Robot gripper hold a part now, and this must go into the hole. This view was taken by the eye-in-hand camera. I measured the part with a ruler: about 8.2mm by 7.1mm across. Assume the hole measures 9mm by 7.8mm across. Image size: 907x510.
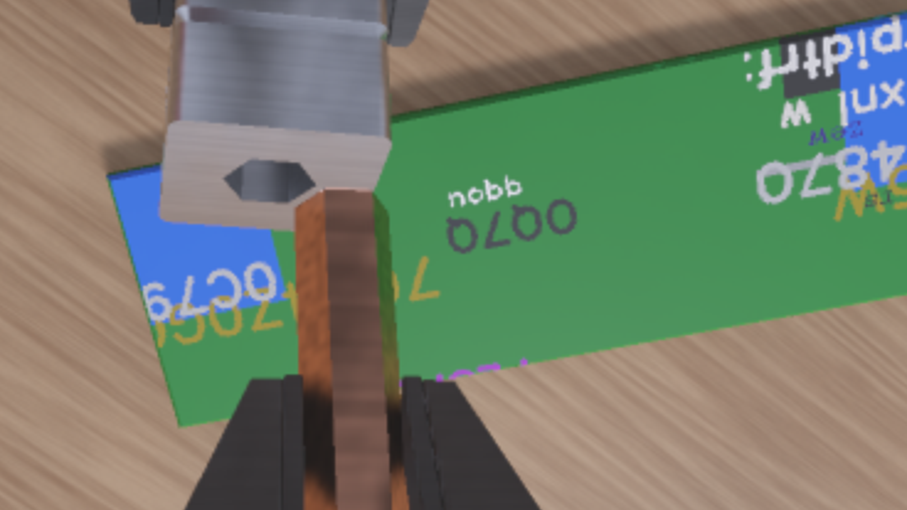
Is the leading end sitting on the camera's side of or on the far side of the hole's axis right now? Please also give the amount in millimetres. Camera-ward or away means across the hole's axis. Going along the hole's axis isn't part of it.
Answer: Camera's side, 9 mm
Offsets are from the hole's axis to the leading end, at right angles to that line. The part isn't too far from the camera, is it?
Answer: No, it isn't.
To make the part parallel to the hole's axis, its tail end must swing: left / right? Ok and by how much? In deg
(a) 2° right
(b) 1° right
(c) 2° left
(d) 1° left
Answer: c
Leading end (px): (341, 205)
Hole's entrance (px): (269, 181)
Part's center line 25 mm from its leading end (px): (355, 491)
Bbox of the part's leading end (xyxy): [302, 187, 380, 222]
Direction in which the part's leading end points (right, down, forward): [-0.03, -0.88, 0.48]
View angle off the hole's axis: 60°
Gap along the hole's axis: 8 mm
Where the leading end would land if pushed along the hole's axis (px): (340, 128)
